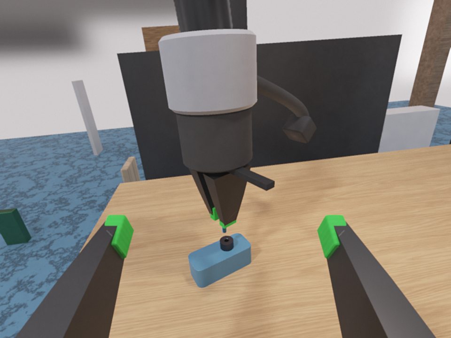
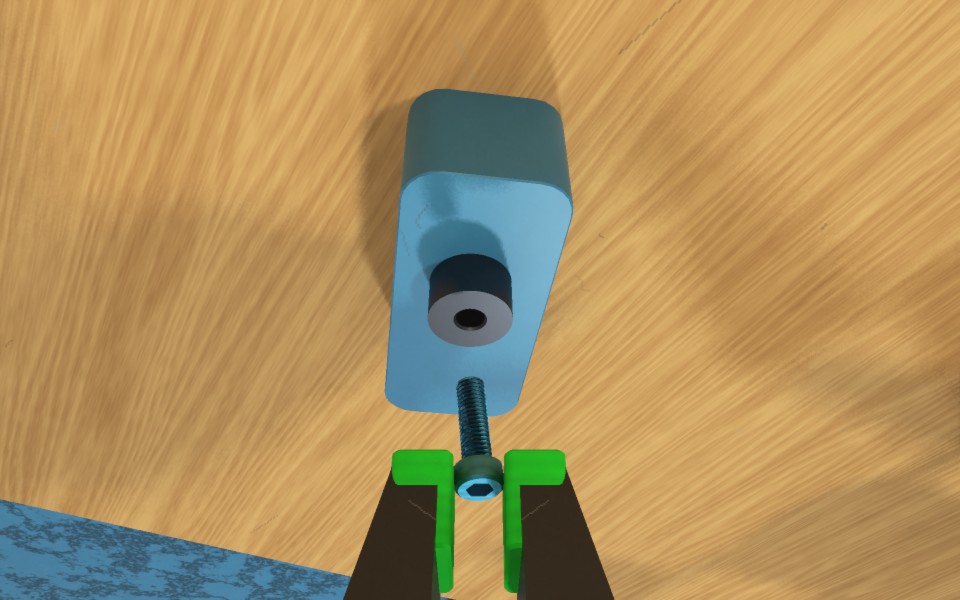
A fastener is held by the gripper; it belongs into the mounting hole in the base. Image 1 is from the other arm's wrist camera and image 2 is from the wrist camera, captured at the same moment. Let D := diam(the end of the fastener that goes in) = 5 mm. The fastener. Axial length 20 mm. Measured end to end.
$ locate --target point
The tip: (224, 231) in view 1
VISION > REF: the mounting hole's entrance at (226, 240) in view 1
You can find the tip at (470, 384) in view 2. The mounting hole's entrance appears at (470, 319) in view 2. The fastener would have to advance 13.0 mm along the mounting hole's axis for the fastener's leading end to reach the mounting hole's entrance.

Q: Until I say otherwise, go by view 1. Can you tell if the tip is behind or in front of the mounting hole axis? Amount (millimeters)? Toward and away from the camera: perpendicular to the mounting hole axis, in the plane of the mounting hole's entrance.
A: in front, 1.2 mm
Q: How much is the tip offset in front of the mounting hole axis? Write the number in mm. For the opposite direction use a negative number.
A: 1.2
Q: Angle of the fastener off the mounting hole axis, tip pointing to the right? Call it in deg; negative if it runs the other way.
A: -3
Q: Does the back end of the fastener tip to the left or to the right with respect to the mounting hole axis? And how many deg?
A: right, 3 deg
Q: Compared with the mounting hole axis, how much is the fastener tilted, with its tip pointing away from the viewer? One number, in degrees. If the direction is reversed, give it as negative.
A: 3
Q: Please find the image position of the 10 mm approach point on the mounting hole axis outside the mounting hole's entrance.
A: (225, 233)
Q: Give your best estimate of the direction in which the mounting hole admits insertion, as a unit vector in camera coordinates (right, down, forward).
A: [0.07, 0.91, 0.41]
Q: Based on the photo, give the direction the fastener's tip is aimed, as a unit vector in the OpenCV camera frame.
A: [0.01, 0.89, 0.46]
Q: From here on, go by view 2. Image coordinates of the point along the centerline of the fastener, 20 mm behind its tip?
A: (479, 488)
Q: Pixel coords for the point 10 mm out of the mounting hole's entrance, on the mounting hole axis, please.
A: (469, 363)
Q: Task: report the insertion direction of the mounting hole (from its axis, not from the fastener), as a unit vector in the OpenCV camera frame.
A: [0.00, -0.74, 0.68]
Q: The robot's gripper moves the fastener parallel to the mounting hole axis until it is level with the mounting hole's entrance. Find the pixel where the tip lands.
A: (470, 327)
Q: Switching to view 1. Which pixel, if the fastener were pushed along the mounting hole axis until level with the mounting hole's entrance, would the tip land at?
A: (225, 241)
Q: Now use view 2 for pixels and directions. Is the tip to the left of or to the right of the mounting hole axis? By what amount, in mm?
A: right, 0.1 mm
